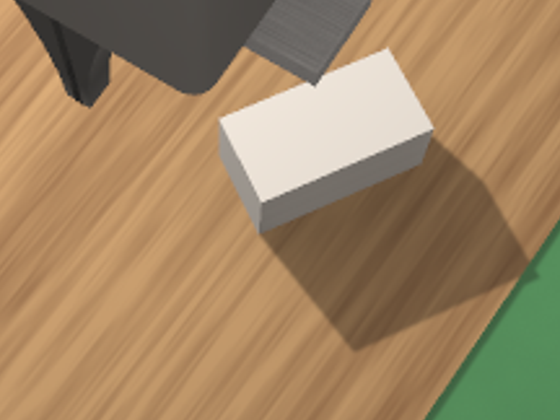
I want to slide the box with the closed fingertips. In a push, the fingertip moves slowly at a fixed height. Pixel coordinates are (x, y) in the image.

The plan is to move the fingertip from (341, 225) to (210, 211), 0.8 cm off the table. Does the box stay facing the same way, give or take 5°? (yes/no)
no
